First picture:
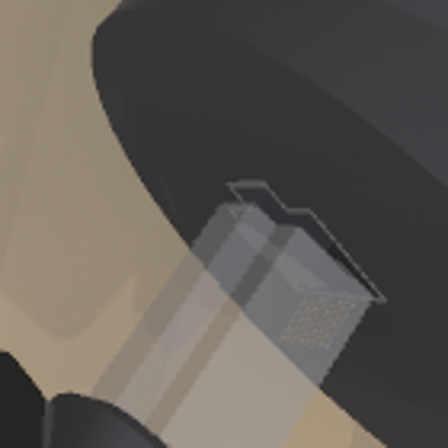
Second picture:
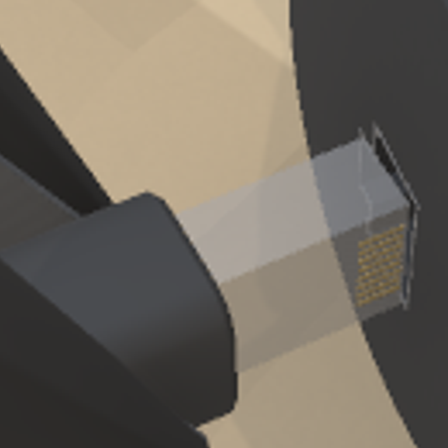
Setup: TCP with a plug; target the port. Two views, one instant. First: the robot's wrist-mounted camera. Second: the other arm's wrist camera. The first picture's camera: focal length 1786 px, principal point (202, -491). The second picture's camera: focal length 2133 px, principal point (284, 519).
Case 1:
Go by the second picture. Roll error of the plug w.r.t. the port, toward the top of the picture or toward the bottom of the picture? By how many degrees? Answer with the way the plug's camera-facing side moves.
1.4 degrees up
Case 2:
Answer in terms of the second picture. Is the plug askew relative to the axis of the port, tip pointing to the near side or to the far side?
Far side
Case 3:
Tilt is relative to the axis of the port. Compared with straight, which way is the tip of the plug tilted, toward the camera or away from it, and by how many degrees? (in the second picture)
Away from the camera, 3.5°
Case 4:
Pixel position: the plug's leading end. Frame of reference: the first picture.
(298, 257)
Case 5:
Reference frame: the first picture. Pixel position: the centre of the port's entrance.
(303, 252)
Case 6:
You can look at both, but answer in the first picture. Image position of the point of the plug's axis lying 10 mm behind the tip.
(209, 392)
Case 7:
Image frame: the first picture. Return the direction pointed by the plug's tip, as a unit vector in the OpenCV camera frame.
[0.58, -0.63, 0.51]
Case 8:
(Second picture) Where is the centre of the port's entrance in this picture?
(391, 219)
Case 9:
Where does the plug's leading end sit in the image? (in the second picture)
(385, 221)
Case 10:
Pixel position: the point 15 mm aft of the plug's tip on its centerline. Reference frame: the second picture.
(196, 300)
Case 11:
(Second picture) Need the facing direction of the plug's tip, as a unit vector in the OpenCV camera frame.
[0.89, -0.40, 0.23]
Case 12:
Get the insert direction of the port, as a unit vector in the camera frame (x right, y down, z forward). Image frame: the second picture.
[0.93, -0.31, 0.18]
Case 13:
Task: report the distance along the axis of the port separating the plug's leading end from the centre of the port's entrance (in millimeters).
0
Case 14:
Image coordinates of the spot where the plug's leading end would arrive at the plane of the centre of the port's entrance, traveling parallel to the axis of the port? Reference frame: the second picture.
(391, 219)
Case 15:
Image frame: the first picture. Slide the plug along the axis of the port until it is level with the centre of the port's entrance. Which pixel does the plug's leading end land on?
(303, 251)
